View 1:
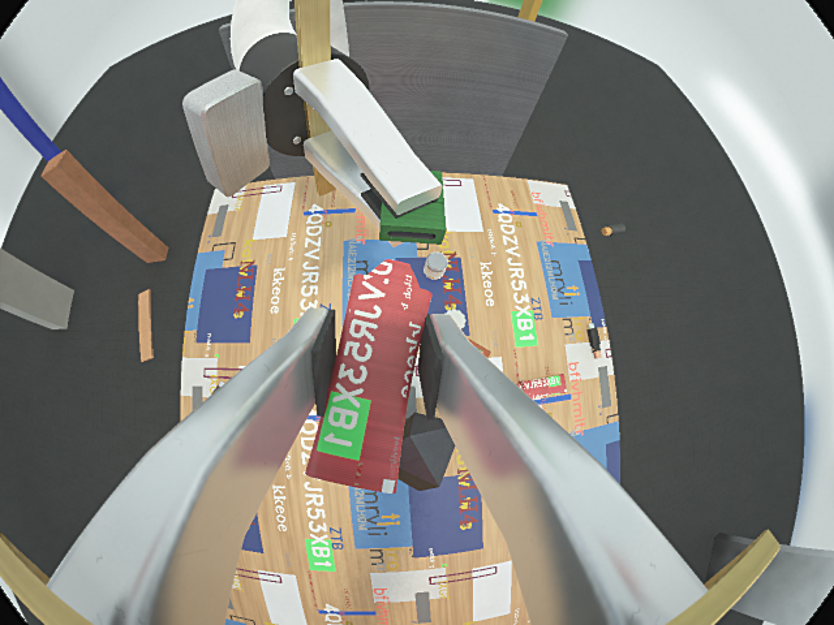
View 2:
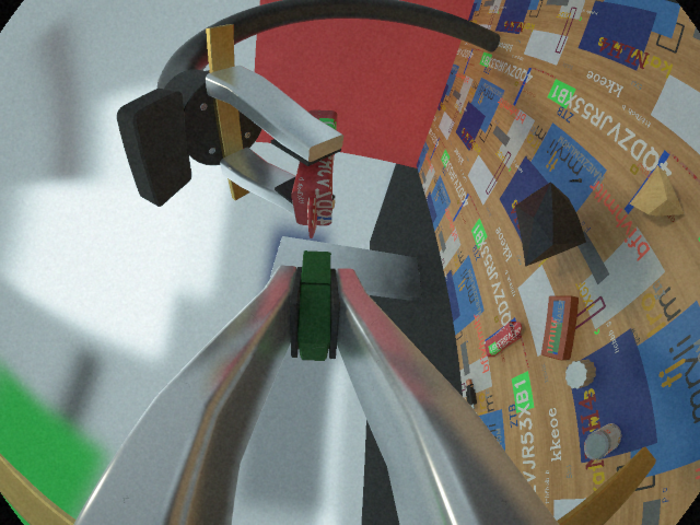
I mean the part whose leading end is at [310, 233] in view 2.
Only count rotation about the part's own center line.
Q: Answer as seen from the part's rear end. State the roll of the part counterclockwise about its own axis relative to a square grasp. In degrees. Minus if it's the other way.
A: -4

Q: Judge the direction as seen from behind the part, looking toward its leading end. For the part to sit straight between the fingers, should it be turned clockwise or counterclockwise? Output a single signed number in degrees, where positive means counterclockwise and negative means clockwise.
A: 4

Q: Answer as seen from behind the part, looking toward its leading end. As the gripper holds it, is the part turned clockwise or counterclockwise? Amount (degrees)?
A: 4° clockwise
